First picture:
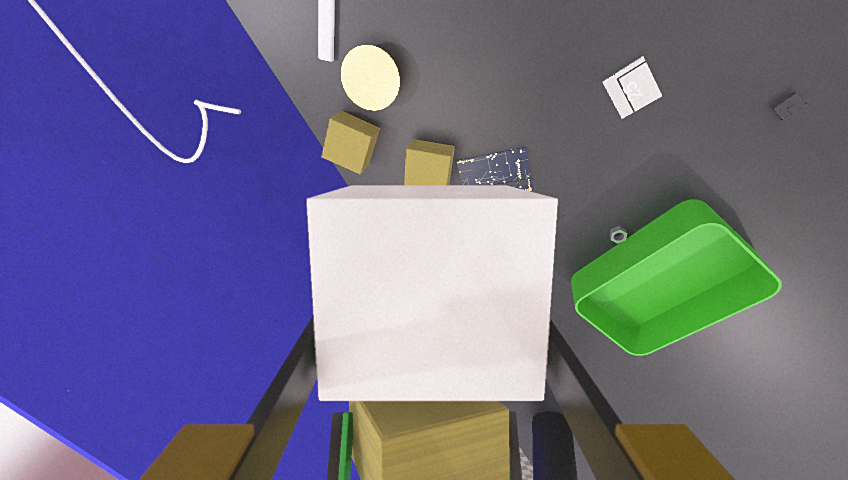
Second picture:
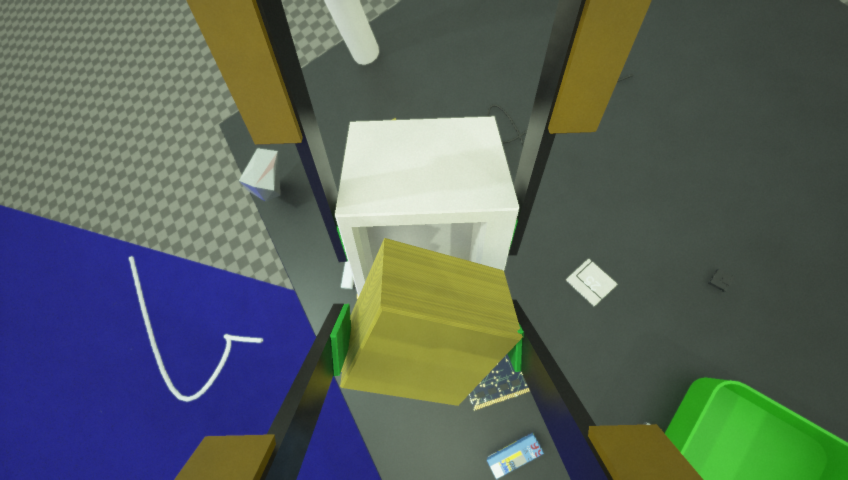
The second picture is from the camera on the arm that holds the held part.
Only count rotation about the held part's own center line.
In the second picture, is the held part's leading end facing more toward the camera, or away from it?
Away
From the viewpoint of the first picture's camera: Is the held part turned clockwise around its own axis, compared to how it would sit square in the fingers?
No
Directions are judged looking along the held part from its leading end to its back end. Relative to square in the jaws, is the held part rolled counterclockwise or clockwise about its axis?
Counterclockwise
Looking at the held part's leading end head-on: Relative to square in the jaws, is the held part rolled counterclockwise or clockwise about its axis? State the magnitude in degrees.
Counterclockwise, 22°
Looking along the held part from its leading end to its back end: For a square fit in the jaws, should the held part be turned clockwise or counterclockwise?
Clockwise
